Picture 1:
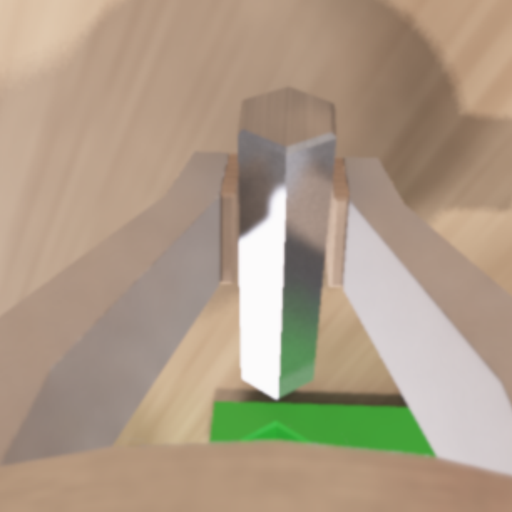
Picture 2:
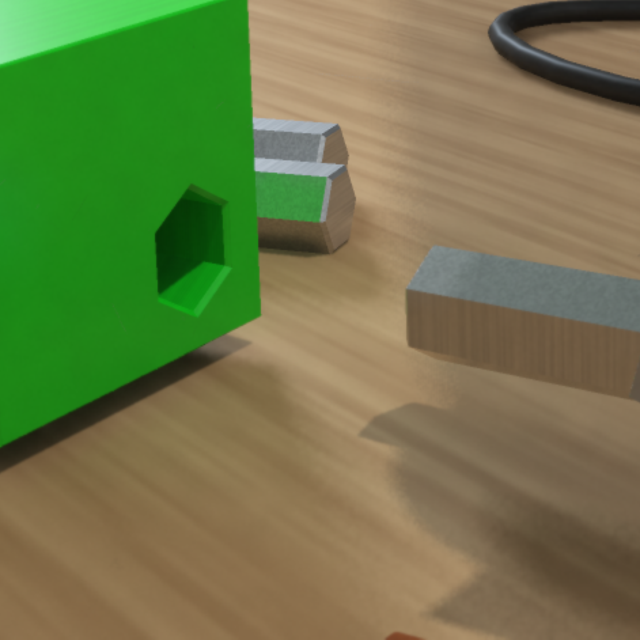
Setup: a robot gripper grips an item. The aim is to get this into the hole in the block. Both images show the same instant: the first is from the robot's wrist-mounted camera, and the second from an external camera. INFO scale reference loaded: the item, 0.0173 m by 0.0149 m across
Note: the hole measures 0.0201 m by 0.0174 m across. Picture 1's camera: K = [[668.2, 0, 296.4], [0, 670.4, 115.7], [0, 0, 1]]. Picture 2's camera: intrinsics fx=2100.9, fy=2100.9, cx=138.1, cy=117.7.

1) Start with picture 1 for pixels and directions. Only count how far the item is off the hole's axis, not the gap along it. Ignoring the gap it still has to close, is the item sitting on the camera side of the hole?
No
